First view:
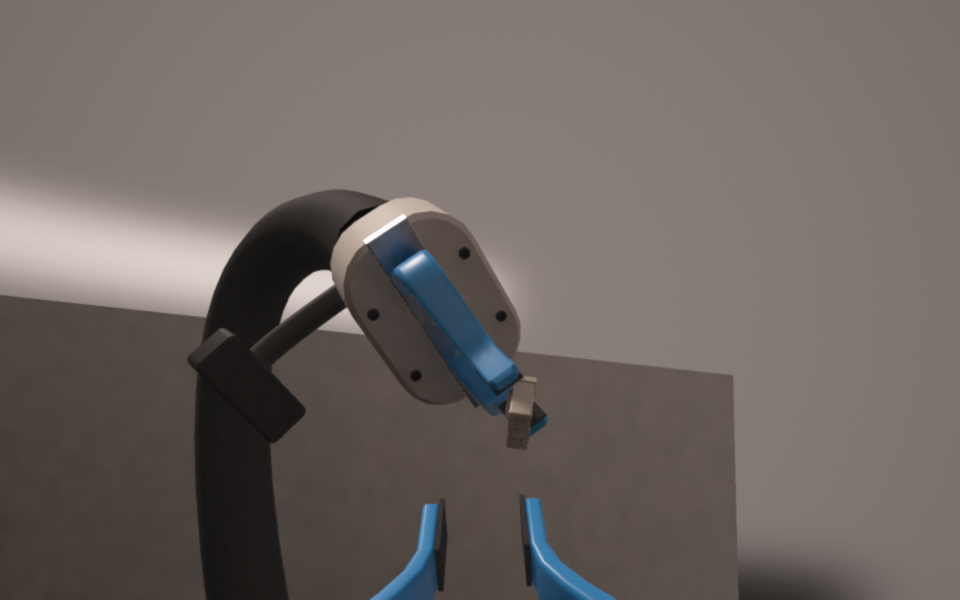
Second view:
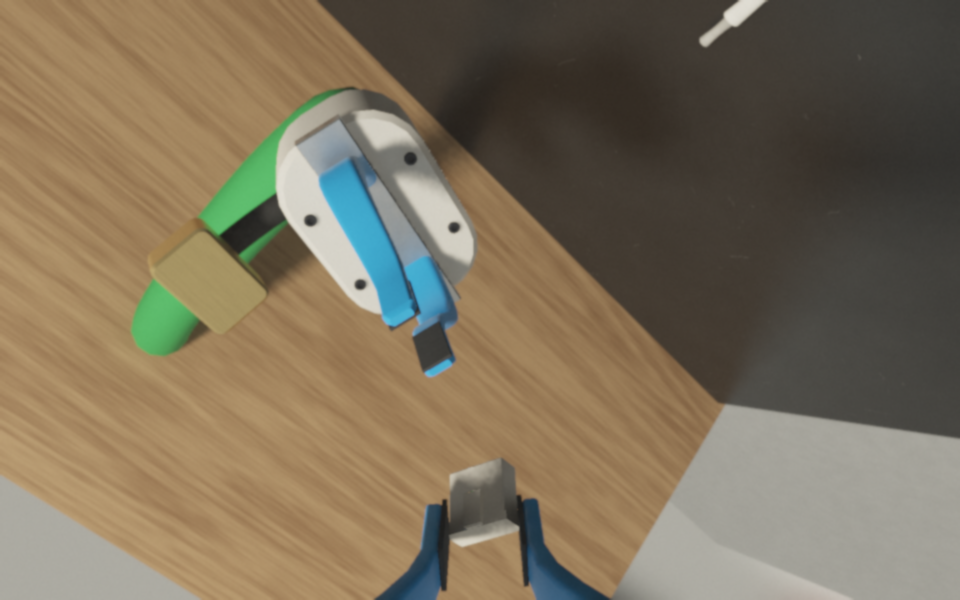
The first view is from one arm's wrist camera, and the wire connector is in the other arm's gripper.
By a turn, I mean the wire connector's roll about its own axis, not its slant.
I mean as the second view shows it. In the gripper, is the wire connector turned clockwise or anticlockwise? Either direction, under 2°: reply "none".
anticlockwise

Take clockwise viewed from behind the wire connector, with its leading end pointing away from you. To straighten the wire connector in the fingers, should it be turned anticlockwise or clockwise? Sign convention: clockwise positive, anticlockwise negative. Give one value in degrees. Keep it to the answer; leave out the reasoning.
30

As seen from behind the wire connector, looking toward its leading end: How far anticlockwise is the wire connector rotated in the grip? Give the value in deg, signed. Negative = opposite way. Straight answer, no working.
30

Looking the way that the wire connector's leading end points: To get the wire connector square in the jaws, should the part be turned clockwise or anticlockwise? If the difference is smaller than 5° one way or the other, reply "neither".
clockwise
